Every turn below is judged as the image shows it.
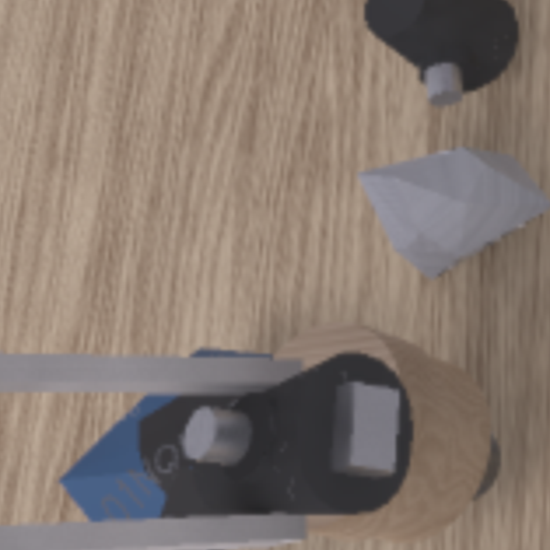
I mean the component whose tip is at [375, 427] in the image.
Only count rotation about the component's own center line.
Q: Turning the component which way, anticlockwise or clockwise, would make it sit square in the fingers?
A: Anticlockwise
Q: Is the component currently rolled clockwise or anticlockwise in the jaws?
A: Clockwise
